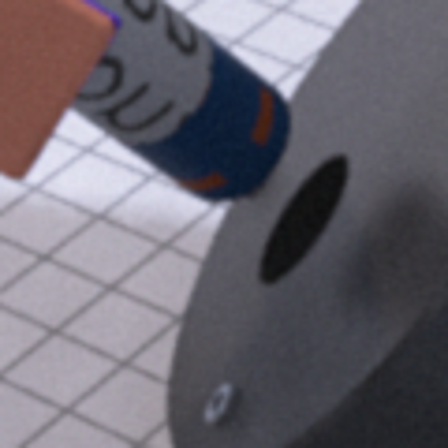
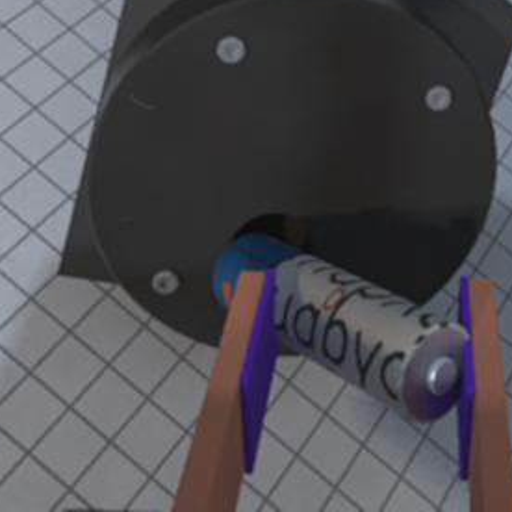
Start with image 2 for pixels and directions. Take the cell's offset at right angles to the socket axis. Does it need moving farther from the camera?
Yes.

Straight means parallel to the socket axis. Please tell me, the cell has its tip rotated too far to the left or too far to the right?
Too far to the left.

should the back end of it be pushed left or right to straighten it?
left

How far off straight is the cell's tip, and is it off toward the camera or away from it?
10°, away from the camera

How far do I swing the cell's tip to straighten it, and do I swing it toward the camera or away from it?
10°, toward the camera

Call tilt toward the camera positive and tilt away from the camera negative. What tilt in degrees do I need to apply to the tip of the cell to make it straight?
+10°

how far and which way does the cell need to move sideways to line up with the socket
4.8 mm right

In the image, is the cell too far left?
Yes

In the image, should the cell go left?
No
